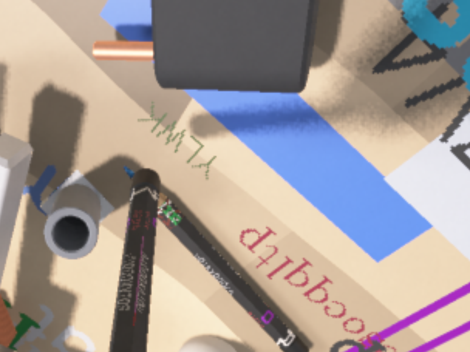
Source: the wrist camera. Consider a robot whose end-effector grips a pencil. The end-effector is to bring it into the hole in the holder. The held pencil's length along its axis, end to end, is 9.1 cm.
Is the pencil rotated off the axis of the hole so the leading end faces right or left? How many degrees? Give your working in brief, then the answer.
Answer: Leading end at [146, 179]
50 mm back along its center line: [132, 303]
If it were straight, that would be at [157, 236]
The difference has a component of 22.7 px left
At about 5.16 px/mm, that's 22.7 / 5.16 = 4.4 mm
Its back end leans asin(4.4 / 50) = 5° that way, so its leading end points right
=> right, 5 degrees
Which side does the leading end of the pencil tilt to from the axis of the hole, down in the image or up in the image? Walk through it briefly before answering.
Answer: Leading end at [146, 179]
50 mm back along its center line: [132, 303]
If it were straight, that would be at [157, 236]
The difference has a component of 71.6 px down in the image
At about 4.89 px/mm, that's 71.6 / 4.89 = 14.6 mm
Its back end leans asin(14.6 / 50) = 17° that way, so its leading end points up in the image
=> up
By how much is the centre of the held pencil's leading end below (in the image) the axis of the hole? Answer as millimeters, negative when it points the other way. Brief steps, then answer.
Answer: Leading end at [146, 179], hole at [71, 234]
Gap along the axis ≈ 9.6 mm
Pushed straight in, it lands at [145, 171]
Its miss has a component of 62.0 px up in the image
Scale that way ≈ 3.57 px/mm
Offset = 62.0 / 3.57 = 17.4 mm
=> -17.4
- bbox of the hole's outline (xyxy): [53, 216, 89, 251]
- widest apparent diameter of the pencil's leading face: 20 px
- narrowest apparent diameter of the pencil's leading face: 19 px
